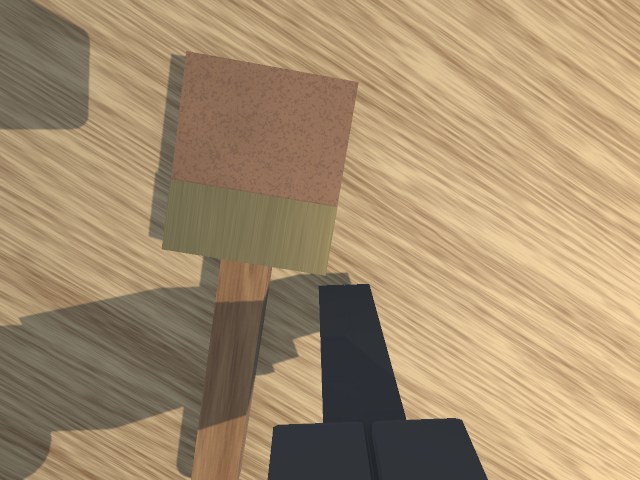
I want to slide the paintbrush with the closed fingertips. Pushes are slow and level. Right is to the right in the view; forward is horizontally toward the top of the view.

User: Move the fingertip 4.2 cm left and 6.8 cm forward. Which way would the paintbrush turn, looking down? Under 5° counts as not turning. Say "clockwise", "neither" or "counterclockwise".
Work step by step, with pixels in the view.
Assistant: The push goes from [343, 302] to [234, 131].
In the view, it goes mostly up.
The center of mass is at [250, 245].
The push's line passes right of the center of mass.
Pushing up, right of the center of mass, turns it counterclockwise.
Answer: counterclockwise
